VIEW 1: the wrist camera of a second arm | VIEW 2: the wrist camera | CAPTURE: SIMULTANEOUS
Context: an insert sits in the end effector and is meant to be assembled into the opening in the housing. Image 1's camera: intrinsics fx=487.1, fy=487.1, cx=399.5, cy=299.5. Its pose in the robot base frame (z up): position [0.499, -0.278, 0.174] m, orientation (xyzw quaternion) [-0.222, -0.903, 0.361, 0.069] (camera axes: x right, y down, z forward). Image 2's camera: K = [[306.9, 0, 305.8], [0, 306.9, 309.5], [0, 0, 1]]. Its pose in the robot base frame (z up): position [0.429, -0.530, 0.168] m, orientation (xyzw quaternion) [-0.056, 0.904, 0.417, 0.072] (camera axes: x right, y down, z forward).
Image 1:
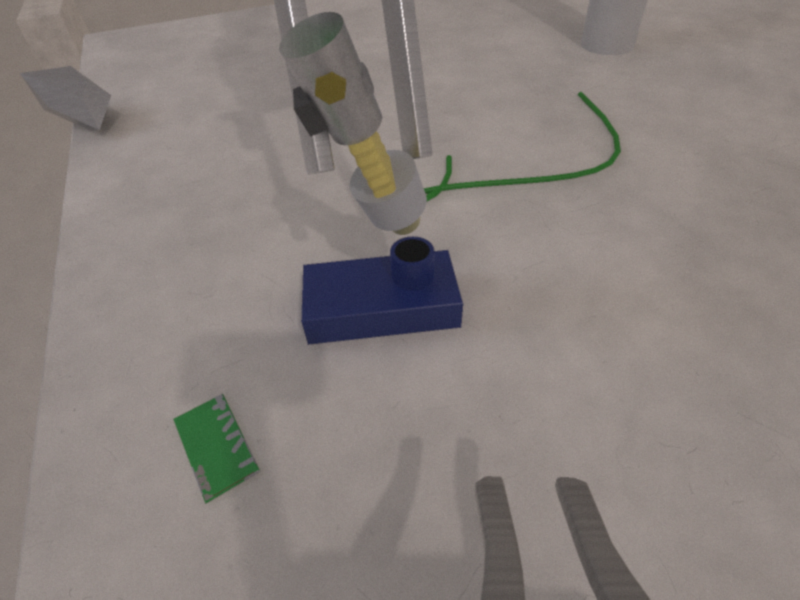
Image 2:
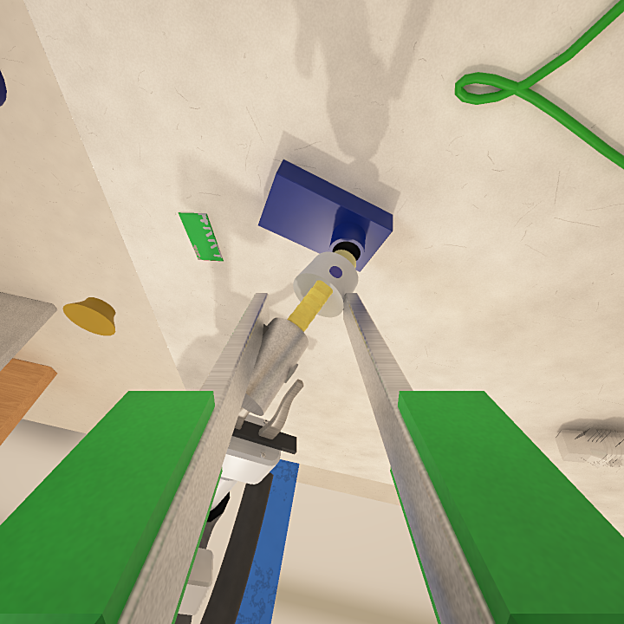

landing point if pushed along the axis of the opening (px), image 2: (346, 246)
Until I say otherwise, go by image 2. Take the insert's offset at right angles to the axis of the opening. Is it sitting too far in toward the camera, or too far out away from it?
Too far in toward the camera
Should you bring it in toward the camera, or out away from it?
Out away from it
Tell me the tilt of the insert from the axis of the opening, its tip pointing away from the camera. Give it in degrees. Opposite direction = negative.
-2
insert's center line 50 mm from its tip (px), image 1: (360, 132)
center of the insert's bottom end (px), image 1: (405, 222)
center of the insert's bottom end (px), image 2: (344, 260)
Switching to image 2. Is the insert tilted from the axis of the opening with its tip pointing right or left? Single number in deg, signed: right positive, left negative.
20
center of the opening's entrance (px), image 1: (412, 250)
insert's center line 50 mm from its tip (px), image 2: (293, 328)
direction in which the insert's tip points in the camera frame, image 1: [0.32, 0.50, 0.81]
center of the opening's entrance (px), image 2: (346, 253)
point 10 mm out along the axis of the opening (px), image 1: (411, 232)
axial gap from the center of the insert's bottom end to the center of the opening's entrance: 12.1 mm
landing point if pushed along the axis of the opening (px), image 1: (406, 244)
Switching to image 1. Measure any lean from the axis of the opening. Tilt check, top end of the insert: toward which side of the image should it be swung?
Right
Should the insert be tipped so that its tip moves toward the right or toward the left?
Its tip should move toward the left.
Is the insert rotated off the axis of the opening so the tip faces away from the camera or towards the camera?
away
